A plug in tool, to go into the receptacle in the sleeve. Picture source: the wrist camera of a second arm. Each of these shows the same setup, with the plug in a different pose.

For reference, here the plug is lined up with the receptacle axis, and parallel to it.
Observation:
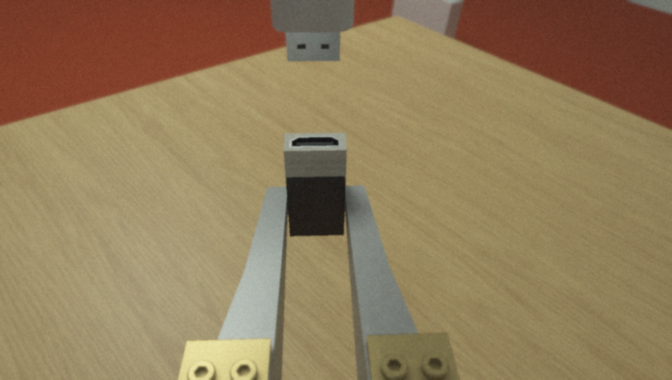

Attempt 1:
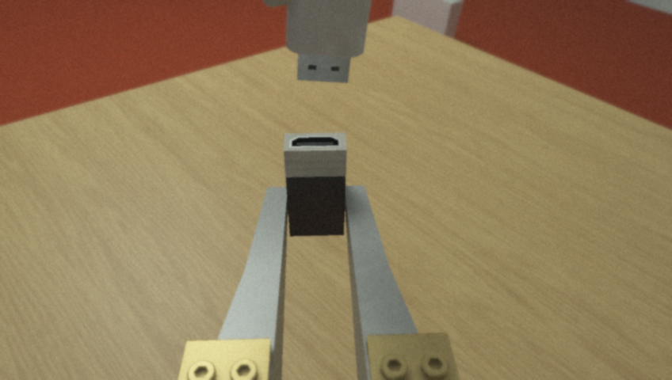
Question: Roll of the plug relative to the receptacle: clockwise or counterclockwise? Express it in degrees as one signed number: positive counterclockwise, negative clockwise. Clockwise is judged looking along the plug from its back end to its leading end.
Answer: +0.6
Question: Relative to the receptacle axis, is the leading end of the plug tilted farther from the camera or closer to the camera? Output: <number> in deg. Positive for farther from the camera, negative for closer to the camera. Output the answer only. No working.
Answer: +1.7
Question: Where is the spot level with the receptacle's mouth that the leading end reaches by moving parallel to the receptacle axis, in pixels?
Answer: (322, 141)

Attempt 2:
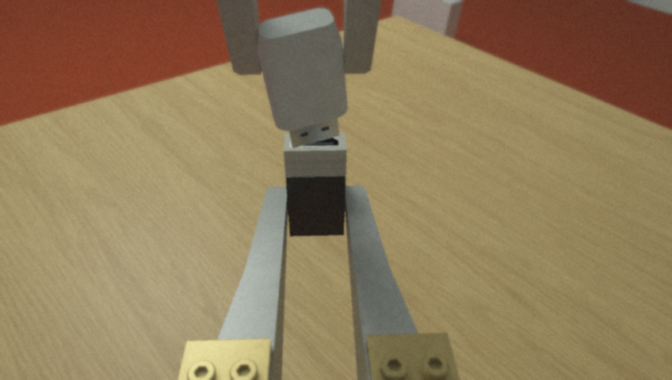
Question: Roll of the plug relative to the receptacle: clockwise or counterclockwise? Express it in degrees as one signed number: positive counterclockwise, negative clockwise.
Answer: +14.4
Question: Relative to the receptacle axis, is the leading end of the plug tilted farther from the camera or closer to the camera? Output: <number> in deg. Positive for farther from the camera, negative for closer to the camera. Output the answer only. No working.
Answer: +9.3
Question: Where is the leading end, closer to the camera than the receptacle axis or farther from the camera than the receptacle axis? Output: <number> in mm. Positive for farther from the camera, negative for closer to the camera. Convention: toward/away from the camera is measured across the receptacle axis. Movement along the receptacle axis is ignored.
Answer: -5
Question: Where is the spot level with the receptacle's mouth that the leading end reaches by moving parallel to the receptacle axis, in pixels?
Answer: (314, 151)

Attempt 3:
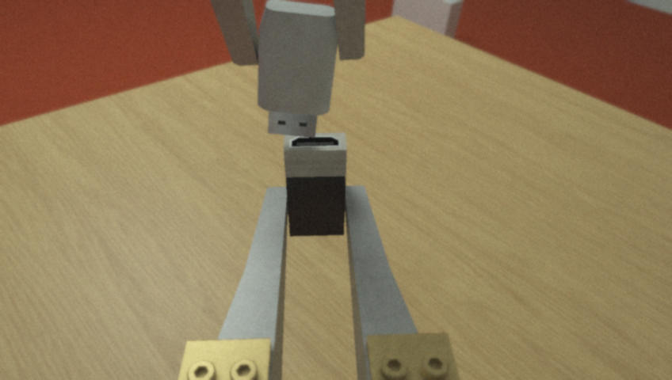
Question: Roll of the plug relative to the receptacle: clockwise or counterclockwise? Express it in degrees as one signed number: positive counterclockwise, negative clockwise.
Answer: -1.0
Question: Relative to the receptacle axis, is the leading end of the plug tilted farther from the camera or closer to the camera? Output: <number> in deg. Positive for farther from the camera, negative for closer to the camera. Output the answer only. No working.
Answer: -1.4
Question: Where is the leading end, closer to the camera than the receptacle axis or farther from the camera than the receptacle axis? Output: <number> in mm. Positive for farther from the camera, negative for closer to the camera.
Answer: 0
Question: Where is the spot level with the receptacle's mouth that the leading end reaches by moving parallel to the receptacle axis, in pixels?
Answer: (292, 142)

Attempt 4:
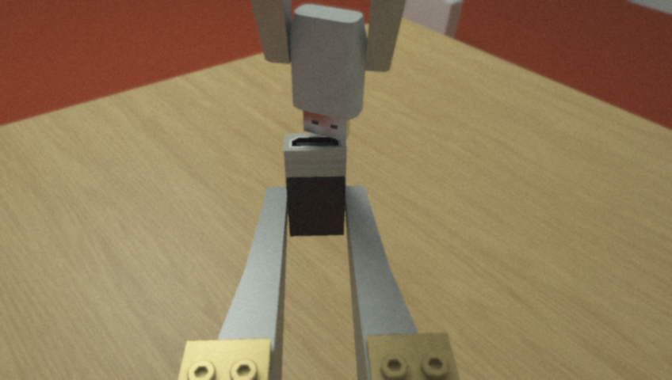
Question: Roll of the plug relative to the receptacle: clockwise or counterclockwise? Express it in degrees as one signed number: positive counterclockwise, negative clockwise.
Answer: -24.0
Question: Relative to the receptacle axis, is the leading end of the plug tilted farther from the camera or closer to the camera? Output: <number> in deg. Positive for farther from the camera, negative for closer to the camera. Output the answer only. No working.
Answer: +0.2
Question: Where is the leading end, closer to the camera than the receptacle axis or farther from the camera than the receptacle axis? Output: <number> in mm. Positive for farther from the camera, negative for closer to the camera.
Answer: +2
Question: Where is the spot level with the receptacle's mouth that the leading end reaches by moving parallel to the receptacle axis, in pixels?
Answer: (327, 137)

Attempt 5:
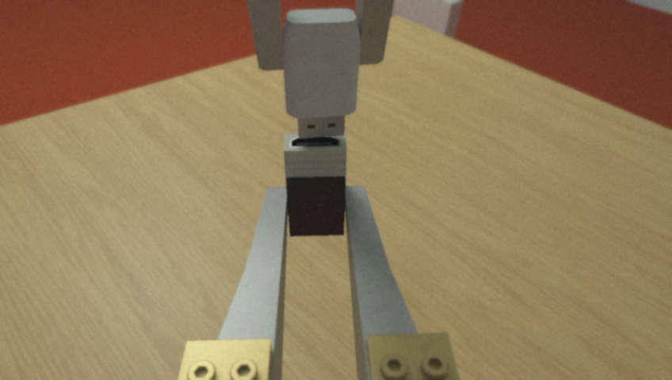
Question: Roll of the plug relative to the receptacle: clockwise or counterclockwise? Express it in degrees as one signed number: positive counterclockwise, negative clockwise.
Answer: +6.2
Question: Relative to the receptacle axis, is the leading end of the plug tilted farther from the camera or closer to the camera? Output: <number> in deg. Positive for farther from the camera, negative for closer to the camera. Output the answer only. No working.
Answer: +2.5
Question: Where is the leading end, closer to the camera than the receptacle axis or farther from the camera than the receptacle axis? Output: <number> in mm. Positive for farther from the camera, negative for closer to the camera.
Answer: +2
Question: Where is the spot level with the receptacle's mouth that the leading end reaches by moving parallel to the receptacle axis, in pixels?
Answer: (320, 138)

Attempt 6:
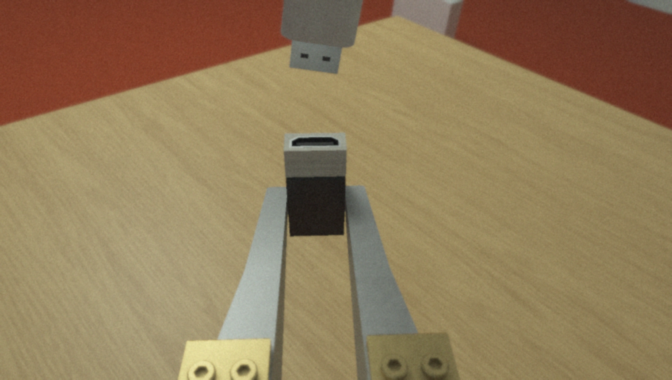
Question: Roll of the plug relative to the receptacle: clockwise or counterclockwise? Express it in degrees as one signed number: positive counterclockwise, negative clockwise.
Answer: -0.3
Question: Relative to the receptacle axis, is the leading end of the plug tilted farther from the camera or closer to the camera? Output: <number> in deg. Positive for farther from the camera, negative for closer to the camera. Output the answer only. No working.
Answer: -2.2
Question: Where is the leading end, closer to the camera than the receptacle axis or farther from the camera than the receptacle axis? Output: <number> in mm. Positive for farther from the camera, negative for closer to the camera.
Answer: +7
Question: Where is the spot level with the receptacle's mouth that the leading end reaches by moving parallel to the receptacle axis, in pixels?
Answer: (314, 128)
